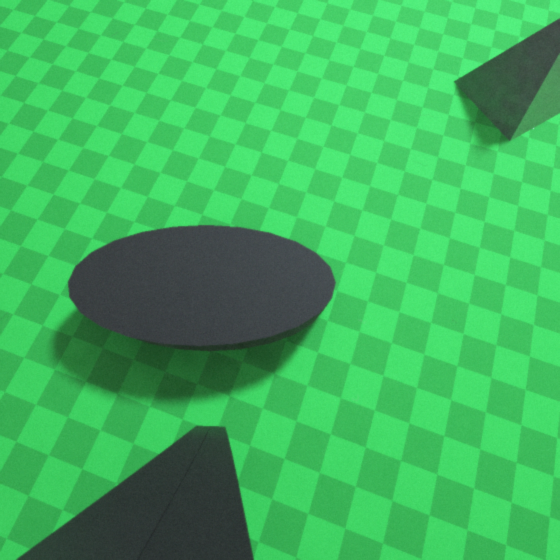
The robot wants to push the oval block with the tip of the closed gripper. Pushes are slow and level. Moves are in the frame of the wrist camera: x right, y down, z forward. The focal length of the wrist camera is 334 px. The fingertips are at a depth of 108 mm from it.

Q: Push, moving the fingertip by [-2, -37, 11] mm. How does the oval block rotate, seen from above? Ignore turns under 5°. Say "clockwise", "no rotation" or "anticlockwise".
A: no rotation
